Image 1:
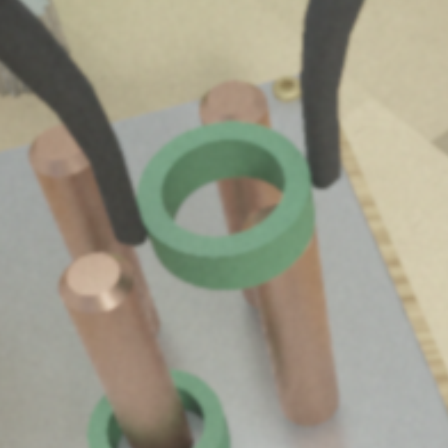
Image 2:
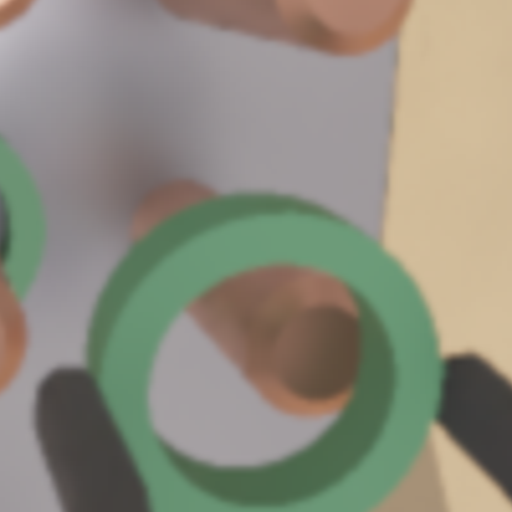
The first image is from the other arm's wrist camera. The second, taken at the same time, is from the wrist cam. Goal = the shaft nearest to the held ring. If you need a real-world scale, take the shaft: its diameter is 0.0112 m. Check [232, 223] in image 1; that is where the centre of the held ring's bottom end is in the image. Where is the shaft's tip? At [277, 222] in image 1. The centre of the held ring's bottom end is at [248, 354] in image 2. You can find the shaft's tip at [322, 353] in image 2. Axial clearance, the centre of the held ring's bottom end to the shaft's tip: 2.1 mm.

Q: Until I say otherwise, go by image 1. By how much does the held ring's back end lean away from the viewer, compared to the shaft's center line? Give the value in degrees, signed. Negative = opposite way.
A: -2

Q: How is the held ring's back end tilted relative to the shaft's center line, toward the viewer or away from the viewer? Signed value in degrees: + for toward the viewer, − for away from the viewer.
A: 2

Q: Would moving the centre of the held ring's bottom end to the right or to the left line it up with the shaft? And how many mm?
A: Right, 6.4 mm

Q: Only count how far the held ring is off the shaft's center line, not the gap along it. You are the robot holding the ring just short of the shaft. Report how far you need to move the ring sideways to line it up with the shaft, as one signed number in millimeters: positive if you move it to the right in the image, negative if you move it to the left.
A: +6.4 mm

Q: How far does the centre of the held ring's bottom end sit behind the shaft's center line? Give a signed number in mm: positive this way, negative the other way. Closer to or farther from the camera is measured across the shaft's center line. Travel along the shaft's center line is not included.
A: -0.3
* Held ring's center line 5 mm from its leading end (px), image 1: [227, 201]
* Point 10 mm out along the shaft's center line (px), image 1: [269, 176]
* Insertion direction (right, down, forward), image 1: [0.04, 0.51, 0.86]
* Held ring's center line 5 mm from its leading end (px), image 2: [264, 375]
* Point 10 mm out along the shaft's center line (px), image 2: [364, 391]
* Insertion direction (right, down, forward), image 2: [-0.06, -0.20, 0.98]
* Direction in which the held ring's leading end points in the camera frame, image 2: [-0.04, -0.22, 0.97]
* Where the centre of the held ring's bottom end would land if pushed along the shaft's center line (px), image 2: [241, 347]
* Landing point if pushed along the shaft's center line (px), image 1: [235, 232]
